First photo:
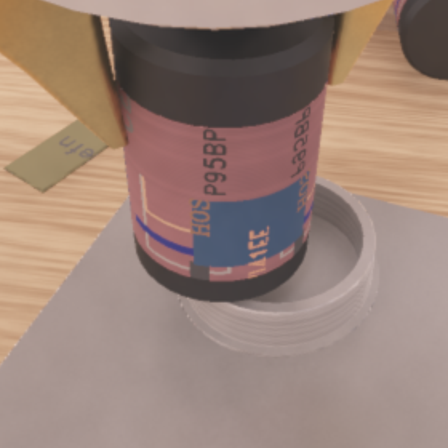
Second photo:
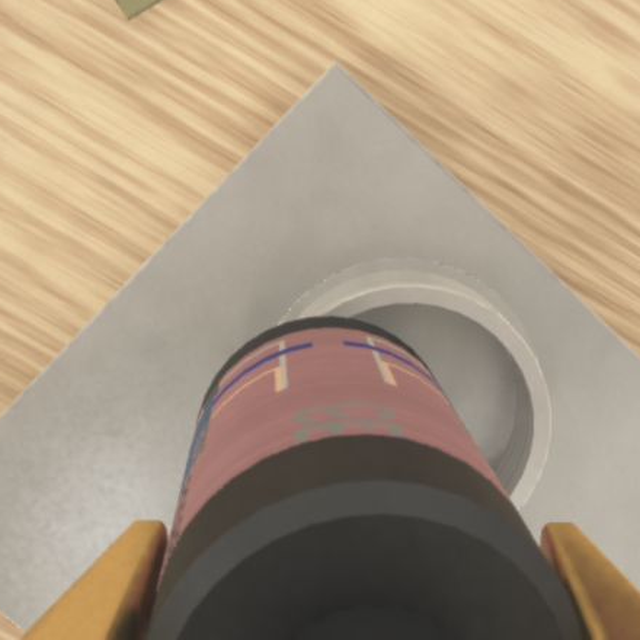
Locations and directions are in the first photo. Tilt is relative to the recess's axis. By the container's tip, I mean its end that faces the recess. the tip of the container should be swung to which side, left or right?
right
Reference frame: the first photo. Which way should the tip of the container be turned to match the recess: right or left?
Right
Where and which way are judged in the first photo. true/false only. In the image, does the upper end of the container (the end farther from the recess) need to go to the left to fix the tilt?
true
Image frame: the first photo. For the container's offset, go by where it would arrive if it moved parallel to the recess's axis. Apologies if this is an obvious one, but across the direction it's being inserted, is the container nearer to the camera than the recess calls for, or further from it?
nearer
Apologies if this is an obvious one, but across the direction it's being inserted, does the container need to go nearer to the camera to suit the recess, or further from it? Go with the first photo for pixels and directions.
further
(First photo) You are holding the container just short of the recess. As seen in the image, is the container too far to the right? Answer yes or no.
No
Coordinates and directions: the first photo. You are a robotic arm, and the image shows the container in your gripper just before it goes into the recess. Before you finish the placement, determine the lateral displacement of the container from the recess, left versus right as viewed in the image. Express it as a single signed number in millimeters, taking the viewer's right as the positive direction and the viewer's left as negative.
-13 mm
